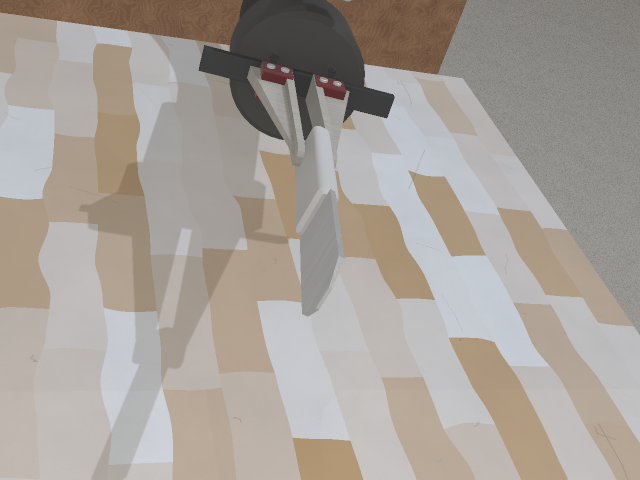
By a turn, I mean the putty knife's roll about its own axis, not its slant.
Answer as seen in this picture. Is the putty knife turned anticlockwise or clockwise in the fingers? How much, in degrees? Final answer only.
13° clockwise
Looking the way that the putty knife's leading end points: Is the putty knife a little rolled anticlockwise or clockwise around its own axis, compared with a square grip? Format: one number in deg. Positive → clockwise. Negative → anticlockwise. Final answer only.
-13
